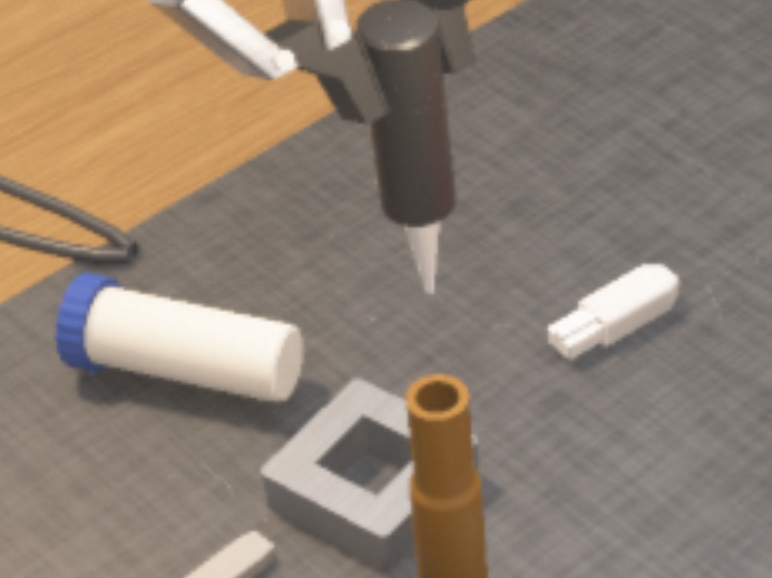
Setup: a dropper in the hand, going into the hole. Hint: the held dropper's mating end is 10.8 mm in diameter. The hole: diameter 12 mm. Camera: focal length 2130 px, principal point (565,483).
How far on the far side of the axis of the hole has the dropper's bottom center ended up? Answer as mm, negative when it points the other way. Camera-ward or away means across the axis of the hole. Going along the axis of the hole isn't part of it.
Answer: 0.3
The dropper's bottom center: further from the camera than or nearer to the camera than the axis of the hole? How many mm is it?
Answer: further, 0.3 mm
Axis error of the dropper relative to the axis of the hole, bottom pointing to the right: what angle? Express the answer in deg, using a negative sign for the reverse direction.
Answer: 1
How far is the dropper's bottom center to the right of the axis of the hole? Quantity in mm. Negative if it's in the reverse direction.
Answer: 0.5
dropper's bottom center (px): (429,290)
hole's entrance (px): (437,397)
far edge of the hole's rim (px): (435,381)
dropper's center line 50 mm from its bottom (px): (411,142)
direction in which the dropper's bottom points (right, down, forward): [0.04, 0.64, 0.77]
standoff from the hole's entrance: 38.8 mm
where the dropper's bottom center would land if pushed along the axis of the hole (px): (439,396)
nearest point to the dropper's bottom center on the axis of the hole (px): (427,291)
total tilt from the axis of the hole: 3 degrees
